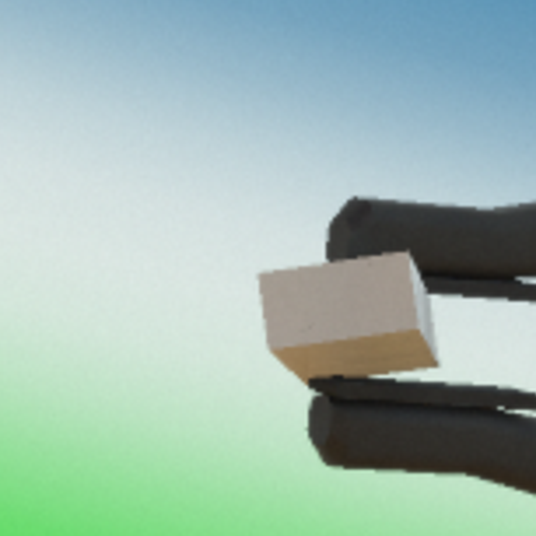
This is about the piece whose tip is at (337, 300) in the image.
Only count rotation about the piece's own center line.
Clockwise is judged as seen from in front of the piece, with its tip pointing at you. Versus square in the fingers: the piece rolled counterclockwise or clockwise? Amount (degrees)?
Counterclockwise, 15 degrees

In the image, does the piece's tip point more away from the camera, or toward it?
Toward

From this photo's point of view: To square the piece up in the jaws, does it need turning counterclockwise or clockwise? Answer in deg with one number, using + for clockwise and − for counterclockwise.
+15

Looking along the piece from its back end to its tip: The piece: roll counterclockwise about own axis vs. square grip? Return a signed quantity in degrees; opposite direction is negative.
-15
